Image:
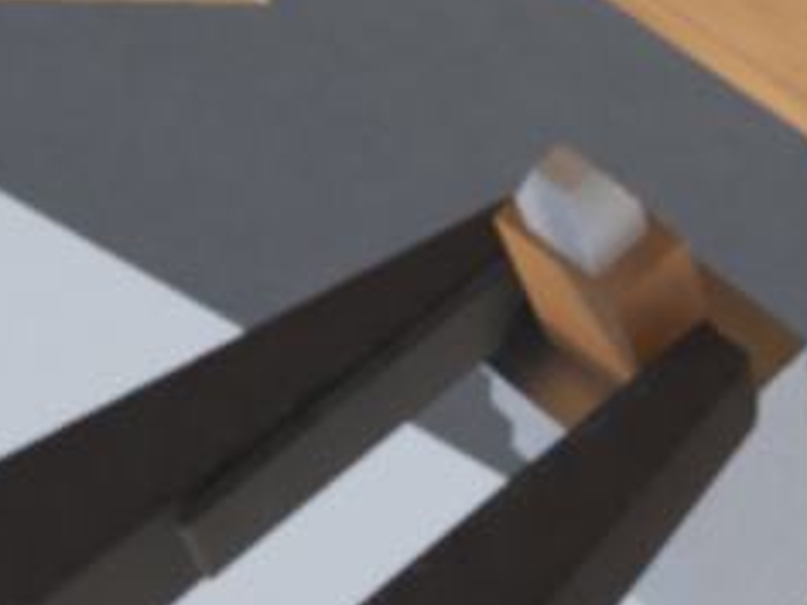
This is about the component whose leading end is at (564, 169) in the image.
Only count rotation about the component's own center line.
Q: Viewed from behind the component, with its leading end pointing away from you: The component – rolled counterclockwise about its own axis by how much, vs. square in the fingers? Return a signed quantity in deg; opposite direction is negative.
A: +0.1
